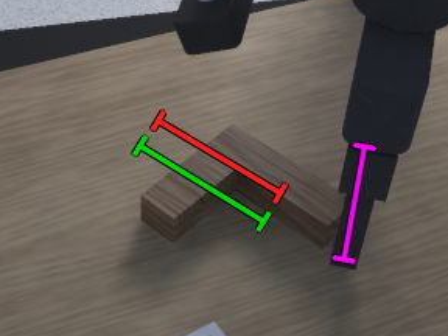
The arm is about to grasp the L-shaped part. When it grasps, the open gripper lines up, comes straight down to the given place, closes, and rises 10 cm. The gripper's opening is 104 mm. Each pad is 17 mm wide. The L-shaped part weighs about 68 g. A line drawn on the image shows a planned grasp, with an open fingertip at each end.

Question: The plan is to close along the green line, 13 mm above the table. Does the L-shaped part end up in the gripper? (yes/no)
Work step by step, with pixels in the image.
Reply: Open fingertips: (139, 145) and (263, 221)
Way in: clear.
The fingers overlap it by 11 mm from their tips.
Width at the pads: 29 mm
Once gripped, the pads press on it head-on.
Weight: about 68 g
Center of mass: (244, 187), 29 mm horizontally from the middle of where it's gripped
The pads can hold that.
Answer: yes
